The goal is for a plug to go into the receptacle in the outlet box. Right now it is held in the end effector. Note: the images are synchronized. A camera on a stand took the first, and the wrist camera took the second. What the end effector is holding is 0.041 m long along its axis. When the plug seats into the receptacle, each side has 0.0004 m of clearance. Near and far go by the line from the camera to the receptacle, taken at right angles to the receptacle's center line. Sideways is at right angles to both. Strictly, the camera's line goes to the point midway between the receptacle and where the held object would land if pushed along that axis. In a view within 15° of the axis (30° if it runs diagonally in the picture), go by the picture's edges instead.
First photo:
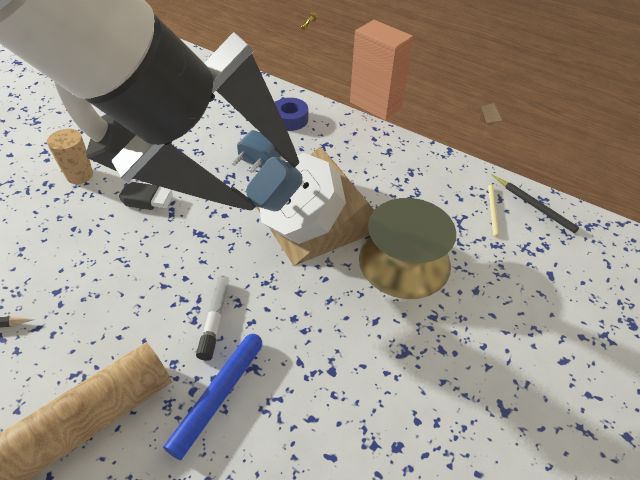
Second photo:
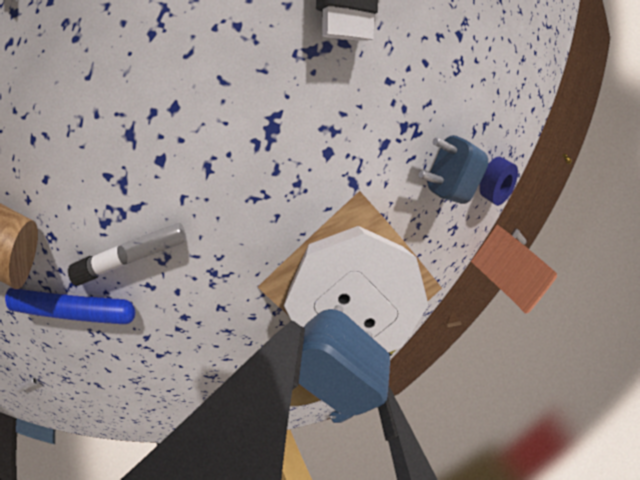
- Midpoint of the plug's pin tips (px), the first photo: [294, 192]
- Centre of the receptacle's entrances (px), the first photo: [296, 193]
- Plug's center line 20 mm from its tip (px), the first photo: [281, 187]
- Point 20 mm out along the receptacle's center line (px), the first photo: [283, 182]
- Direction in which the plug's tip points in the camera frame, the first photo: [0.44, 0.10, 0.89]
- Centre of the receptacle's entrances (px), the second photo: [357, 311]
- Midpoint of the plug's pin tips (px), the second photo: [353, 321]
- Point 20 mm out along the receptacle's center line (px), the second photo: [363, 334]
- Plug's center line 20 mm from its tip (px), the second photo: [346, 348]
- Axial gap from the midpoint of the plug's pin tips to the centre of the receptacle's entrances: 6 mm
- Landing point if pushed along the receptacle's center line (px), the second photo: [352, 315]
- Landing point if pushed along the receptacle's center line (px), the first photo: [298, 196]
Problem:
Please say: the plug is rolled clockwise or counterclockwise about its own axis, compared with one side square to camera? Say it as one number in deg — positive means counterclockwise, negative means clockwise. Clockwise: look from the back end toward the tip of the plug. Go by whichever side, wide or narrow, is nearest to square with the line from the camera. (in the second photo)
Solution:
-31.8
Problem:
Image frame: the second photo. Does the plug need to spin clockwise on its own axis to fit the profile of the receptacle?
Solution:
Yes
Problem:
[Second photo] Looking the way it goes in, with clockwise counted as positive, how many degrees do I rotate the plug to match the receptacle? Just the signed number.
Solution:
+4.2
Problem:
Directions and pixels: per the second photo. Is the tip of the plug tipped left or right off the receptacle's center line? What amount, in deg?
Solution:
15.5 deg right
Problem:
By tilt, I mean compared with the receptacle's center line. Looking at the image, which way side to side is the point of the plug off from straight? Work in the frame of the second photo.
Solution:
Right
